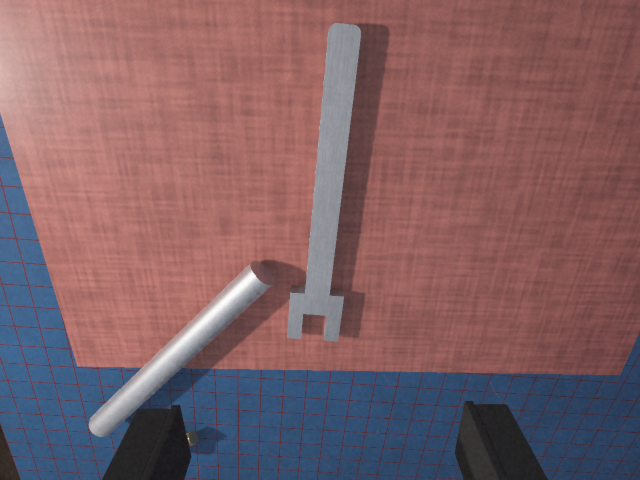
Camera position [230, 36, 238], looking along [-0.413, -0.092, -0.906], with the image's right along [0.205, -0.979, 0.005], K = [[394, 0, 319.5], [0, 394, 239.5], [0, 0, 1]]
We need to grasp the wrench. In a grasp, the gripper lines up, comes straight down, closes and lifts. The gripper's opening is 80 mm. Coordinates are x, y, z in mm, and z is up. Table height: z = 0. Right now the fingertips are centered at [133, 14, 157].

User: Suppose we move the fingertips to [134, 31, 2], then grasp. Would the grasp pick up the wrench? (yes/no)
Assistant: yes

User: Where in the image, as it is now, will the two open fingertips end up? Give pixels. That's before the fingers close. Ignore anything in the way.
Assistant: [232, 219] and [356, 218]

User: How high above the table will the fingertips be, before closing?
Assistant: 2 mm

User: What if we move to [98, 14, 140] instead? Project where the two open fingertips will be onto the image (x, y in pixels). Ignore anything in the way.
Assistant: [194, 455] and [410, 452]

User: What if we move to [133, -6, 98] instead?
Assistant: [275, 320] and [459, 317]

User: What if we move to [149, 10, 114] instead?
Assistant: [234, 305] and [446, 302]

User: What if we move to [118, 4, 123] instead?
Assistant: [237, 385] and [441, 382]
